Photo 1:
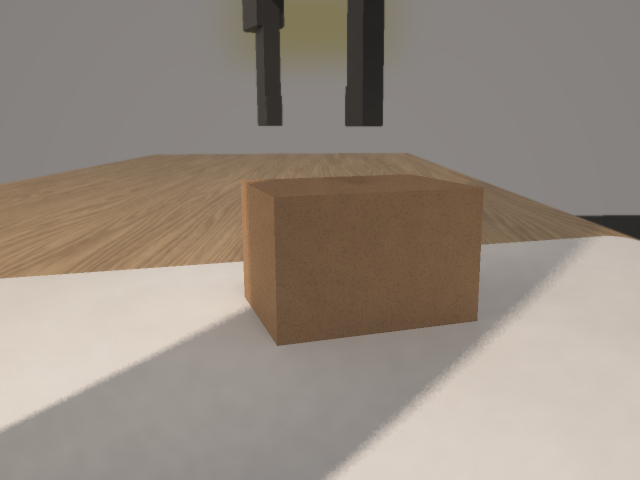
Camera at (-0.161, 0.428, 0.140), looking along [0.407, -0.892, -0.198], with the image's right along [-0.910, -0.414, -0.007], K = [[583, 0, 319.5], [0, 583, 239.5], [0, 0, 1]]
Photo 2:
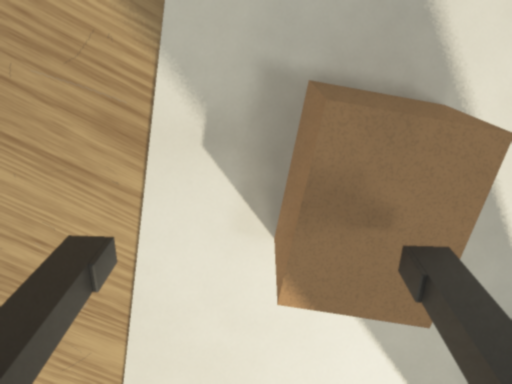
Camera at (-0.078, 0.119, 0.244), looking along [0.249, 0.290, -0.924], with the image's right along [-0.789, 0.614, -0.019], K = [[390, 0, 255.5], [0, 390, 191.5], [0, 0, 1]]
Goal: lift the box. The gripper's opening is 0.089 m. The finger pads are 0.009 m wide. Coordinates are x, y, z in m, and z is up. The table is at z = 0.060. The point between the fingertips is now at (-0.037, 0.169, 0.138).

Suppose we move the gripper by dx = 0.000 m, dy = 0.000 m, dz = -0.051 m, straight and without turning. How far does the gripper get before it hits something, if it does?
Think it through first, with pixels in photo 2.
Path of the gripper's tip: (257, 253) to (259, 191)
Height above the table: 0.078 m to 0.027 m
After 0.025 m, a finger hits the box at (379, 223).
Answer: About 0.025 m
